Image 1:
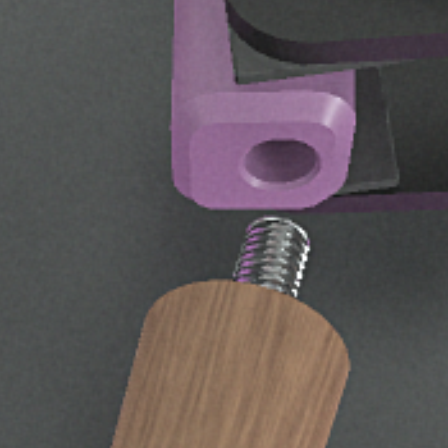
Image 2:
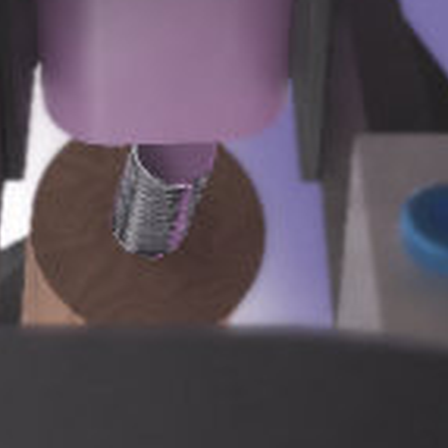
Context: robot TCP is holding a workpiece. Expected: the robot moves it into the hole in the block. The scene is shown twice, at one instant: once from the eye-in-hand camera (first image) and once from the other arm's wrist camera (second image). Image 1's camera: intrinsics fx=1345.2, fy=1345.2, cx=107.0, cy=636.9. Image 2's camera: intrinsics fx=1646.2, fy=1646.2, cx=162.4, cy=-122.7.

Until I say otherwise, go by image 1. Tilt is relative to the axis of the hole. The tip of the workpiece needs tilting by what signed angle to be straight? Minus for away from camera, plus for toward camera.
+8°

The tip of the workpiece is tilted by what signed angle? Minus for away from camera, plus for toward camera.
-8°

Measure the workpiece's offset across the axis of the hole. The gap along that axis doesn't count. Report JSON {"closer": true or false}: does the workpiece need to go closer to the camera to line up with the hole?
{"closer": true}

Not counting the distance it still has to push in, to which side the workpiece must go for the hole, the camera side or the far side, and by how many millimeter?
To the camera side, 1.4 mm.

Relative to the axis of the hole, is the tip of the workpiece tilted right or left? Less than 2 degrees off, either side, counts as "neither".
right

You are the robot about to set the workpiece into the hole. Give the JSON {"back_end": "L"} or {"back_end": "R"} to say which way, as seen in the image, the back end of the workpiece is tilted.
{"back_end": "L"}
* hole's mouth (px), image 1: (279, 165)
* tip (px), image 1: (278, 237)
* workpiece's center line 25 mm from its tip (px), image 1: (229, 405)
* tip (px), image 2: (174, 147)
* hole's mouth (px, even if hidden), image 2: (159, 83)
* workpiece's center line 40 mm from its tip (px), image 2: (121, 304)
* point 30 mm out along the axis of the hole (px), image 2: (158, 280)
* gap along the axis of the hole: 9.2 mm
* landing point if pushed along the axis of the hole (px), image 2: (175, 82)
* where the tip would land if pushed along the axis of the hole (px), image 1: (278, 173)

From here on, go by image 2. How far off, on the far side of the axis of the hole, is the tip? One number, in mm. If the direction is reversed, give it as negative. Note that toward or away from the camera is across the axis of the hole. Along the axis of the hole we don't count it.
+0.2
